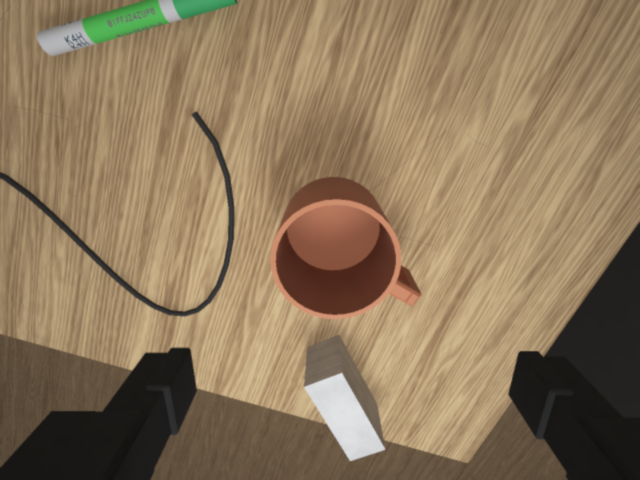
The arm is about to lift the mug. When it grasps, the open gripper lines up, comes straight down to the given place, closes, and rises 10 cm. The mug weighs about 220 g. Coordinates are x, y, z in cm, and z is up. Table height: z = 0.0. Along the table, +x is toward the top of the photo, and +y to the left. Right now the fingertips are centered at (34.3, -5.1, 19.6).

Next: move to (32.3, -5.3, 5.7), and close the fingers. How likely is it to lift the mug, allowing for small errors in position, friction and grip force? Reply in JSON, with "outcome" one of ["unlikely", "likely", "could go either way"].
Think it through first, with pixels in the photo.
Open fingertips: (266, 259) and (414, 260)
Their height above the table: 5.7 cm
Way in: clear.
The fingers overlap it by 2.0 cm from their tips.
Width at the pads: 8.5 cm
Once gripped, the pads press on it head-on.
Weight: about 220 g
Center of mass: (340, 242), 0.5 cm horizontally from the middle of where it's gripped
The pads can hold that.
Answer: {"outcome": "likely"}

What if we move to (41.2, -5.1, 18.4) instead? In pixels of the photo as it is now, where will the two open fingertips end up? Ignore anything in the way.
(179, 157) and (537, 159)

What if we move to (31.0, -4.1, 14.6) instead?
(216, 354) and (429, 356)

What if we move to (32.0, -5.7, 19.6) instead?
(219, 420) and (517, 423)
